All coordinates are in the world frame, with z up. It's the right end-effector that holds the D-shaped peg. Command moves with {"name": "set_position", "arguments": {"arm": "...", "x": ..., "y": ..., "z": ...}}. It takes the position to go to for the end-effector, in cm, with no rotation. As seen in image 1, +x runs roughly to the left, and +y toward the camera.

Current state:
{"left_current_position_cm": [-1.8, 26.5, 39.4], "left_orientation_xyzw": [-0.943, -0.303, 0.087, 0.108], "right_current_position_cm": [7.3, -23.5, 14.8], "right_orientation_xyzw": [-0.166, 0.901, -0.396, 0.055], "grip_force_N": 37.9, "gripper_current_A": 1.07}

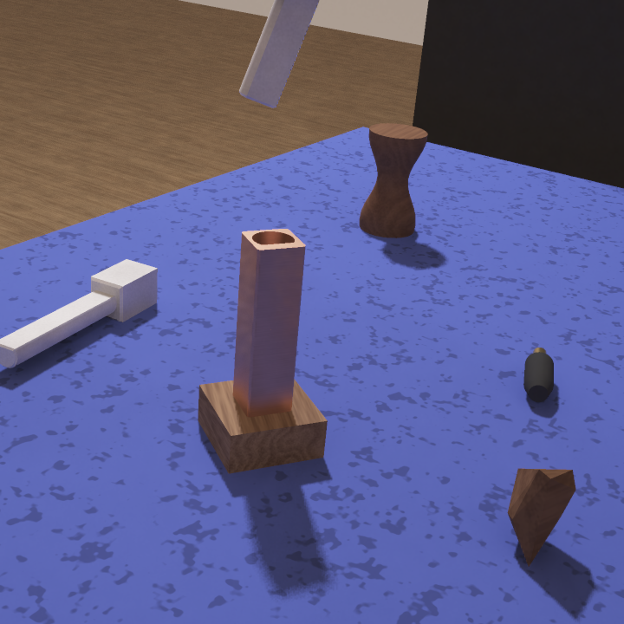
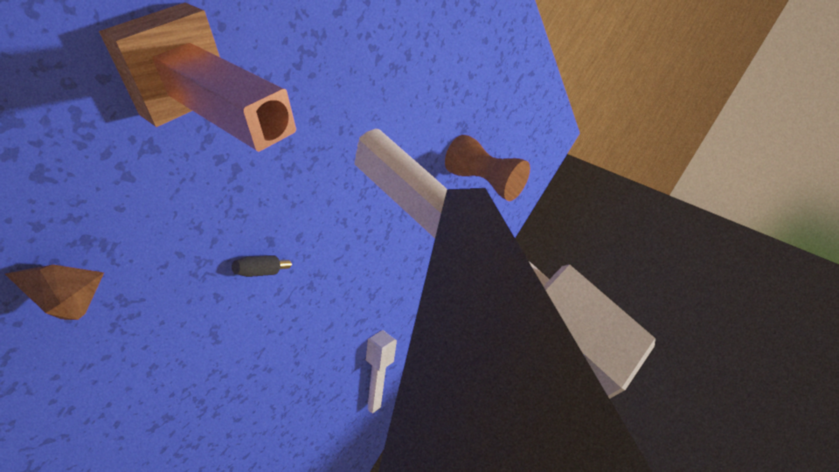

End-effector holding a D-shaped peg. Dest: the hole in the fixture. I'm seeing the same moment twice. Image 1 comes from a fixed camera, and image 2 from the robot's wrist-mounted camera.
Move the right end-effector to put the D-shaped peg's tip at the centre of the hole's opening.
{"name": "set_position", "arguments": {"arm": "right", "x": 6.5, "y": -23.6, "z": 10.6}}

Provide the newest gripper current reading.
1.07 A

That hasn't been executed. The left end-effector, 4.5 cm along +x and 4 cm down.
{"name": "set_position", "arguments": {"arm": "left", "x": 2.7, "y": 26.5, "z": 35.4}}
